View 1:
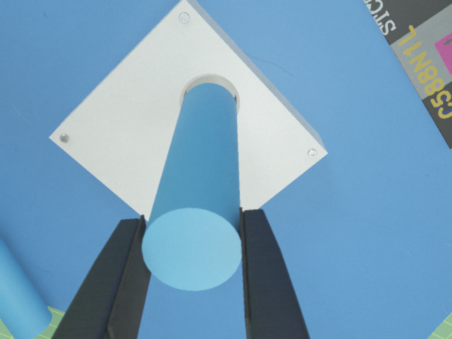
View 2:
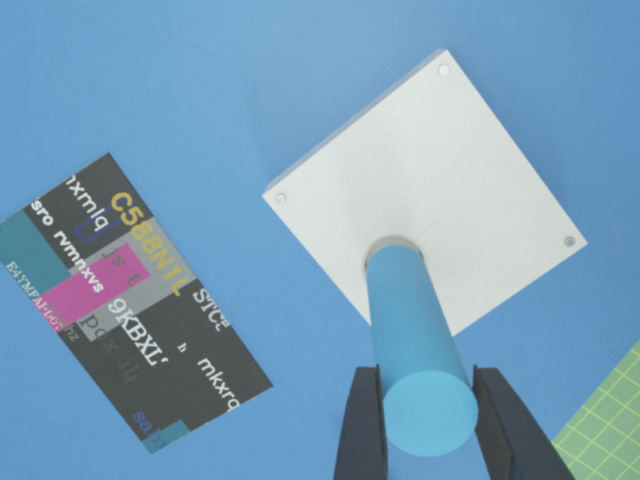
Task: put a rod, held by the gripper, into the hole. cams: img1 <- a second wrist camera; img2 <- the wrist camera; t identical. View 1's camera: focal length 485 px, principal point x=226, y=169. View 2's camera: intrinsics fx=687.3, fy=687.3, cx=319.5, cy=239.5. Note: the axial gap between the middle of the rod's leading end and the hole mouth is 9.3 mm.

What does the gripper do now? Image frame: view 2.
It's lined up and straight, so slide it straight in.
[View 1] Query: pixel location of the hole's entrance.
x=209, y=103
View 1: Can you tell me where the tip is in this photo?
x=209, y=109
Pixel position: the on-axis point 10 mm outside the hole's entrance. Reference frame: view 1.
x=209, y=110
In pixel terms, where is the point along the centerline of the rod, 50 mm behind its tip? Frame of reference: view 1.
x=203, y=154
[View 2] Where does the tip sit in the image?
x=396, y=273
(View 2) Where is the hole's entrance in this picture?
x=394, y=266
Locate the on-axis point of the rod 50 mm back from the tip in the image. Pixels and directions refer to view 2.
x=407, y=322
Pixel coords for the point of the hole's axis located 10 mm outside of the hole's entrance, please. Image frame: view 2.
x=396, y=274
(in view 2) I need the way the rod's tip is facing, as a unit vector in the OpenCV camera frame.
[0.03, -0.29, 0.96]
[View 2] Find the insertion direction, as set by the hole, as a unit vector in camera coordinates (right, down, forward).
[0.04, -0.29, 0.96]
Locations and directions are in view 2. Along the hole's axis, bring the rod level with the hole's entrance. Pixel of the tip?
x=394, y=266
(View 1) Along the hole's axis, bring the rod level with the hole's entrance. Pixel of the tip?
x=209, y=103
